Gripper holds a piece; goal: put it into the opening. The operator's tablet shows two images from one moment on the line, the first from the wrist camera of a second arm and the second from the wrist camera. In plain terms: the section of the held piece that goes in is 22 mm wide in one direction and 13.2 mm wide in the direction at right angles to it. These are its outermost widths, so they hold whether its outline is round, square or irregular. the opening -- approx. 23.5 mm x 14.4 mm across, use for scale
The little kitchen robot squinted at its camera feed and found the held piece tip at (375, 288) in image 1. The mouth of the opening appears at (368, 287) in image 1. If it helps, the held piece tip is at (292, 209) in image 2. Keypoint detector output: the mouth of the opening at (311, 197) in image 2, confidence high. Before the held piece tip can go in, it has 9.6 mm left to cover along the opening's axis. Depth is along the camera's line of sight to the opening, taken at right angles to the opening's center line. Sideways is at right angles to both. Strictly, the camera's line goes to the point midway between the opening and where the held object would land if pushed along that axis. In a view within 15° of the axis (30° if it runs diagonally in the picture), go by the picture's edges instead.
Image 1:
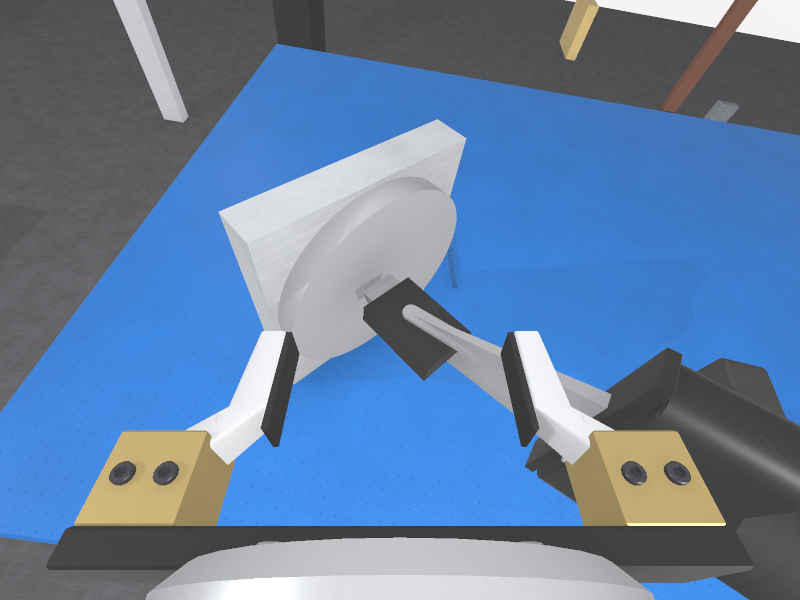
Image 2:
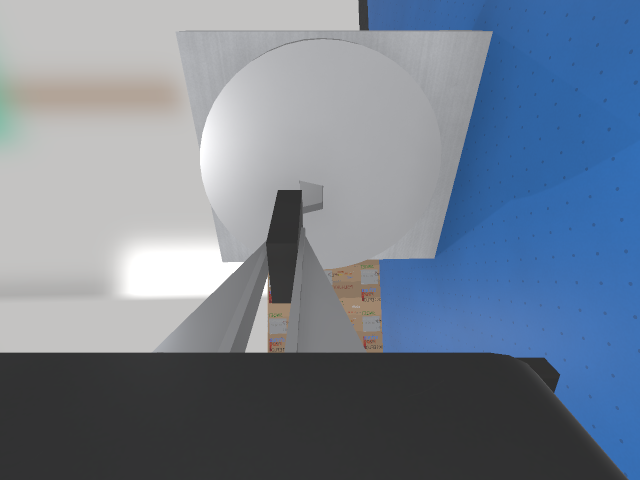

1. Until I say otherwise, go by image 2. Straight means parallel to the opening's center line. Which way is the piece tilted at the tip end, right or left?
Right
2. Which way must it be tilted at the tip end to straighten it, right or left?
left
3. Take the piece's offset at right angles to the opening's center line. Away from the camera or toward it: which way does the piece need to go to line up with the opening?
toward
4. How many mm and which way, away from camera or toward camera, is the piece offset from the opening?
3 mm away from the camera.
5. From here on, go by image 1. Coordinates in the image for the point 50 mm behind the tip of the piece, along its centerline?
(434, 343)
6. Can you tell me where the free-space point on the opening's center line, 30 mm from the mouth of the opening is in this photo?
(399, 318)
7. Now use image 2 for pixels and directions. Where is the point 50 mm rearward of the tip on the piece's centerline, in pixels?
(285, 261)
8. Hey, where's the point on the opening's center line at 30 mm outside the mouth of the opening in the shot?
(312, 222)
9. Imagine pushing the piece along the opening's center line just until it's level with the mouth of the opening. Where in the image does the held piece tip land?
(292, 202)
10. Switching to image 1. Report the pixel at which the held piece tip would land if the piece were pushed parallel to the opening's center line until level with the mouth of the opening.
(365, 278)
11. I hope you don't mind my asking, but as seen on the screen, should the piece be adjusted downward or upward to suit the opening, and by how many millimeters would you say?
Downward, 3 mm
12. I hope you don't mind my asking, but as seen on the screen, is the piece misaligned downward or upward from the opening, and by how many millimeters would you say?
Upward, 3 mm
